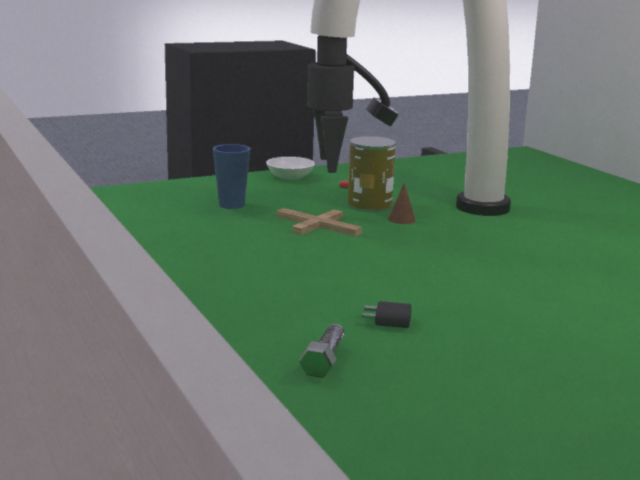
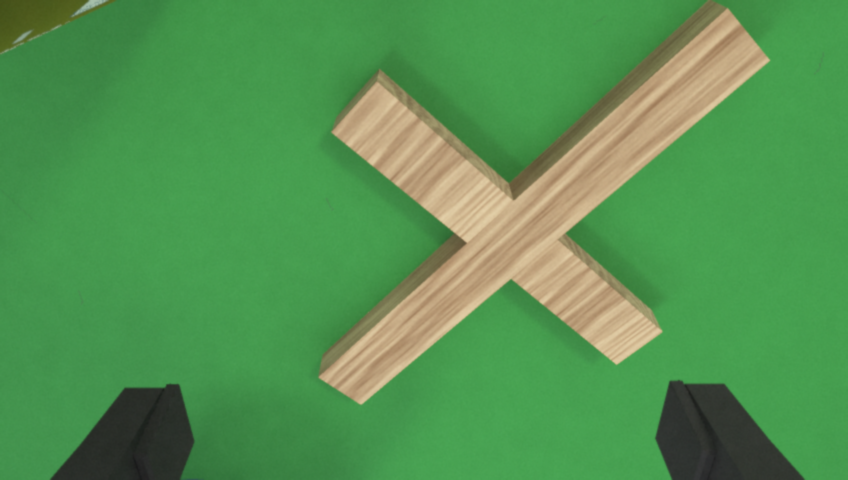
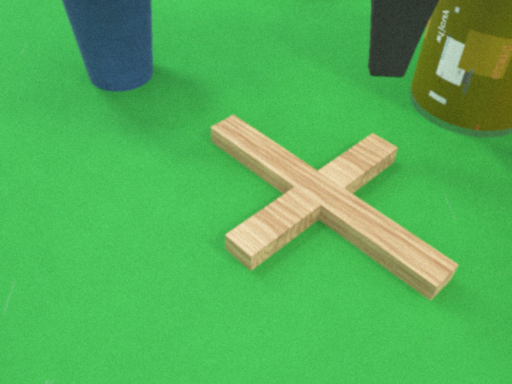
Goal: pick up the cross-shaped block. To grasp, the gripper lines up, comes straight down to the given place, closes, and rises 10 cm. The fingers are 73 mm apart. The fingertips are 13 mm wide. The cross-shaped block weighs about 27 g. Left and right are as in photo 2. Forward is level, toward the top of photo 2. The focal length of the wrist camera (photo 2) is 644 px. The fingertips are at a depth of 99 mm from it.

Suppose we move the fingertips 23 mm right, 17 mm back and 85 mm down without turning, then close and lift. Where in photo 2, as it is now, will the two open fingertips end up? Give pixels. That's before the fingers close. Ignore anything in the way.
[374, 231] and [634, 229]

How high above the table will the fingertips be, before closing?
3 mm

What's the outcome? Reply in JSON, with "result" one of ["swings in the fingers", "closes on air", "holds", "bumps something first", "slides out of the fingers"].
{"result": "holds"}

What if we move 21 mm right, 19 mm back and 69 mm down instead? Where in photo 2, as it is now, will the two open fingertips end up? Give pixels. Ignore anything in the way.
[364, 270] and [642, 268]
